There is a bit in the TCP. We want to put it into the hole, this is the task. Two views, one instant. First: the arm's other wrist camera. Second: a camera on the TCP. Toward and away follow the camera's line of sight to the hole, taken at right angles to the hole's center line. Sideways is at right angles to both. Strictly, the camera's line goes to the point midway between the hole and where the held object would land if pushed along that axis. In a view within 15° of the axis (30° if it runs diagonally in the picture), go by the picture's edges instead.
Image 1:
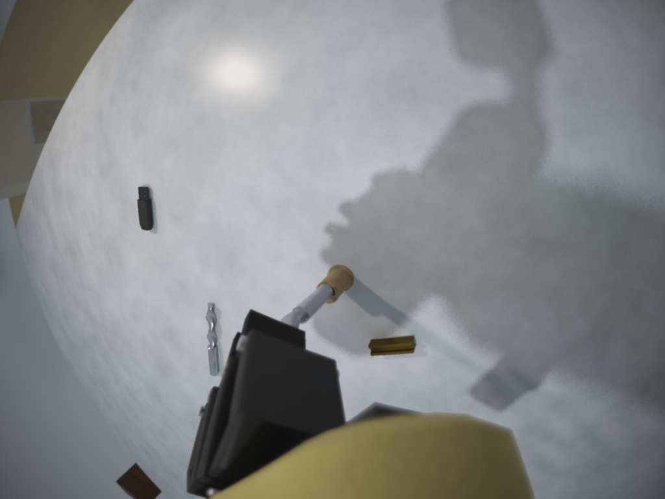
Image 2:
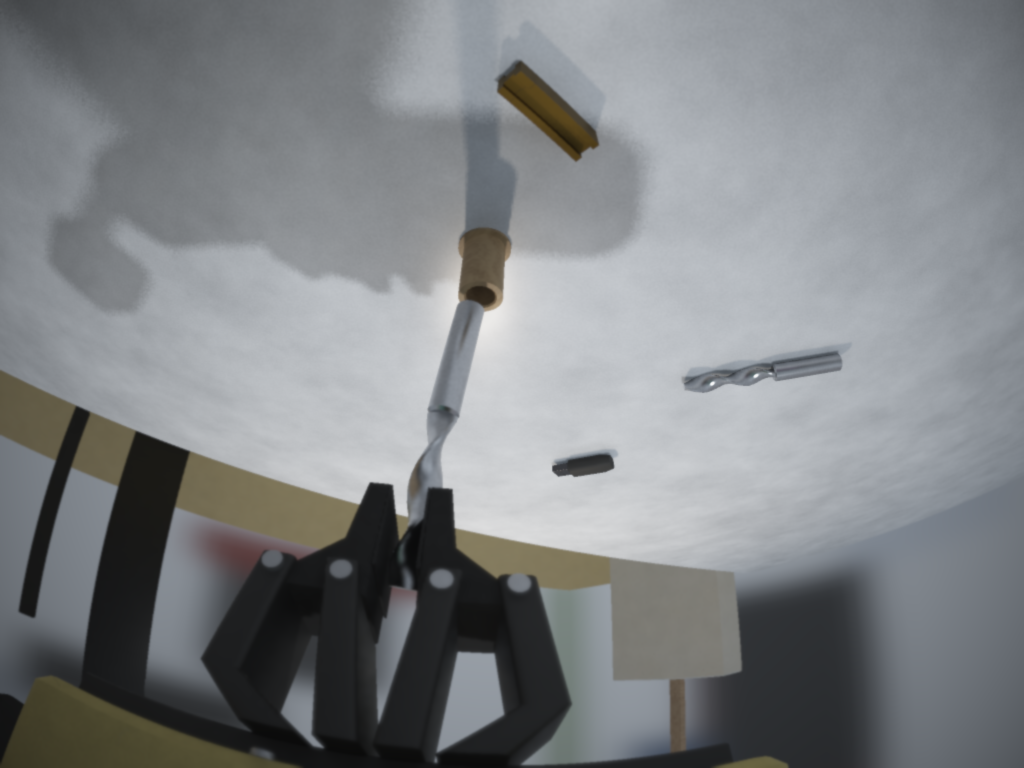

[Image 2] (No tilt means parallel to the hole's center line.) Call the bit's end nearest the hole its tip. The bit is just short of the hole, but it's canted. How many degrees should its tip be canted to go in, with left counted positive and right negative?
+8°
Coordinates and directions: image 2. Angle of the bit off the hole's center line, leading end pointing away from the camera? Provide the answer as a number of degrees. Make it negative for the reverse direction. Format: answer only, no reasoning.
-1
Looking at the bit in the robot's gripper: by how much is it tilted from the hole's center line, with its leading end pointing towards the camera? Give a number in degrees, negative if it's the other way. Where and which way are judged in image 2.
+1
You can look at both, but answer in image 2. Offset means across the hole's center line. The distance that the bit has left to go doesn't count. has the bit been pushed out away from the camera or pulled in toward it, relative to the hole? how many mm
pushed out away from the camera, 1.0 mm
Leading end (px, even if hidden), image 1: [325, 291]
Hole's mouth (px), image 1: [327, 292]
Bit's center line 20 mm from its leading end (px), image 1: [313, 302]
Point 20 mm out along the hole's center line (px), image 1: [313, 307]
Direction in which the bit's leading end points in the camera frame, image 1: [0.30, -0.18, 0.94]
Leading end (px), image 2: [470, 307]
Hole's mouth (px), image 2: [480, 297]
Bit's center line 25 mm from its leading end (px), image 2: [453, 373]
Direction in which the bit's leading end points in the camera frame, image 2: [0.15, -0.84, 0.52]
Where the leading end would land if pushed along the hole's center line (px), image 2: [471, 298]
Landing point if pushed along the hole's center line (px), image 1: [328, 288]
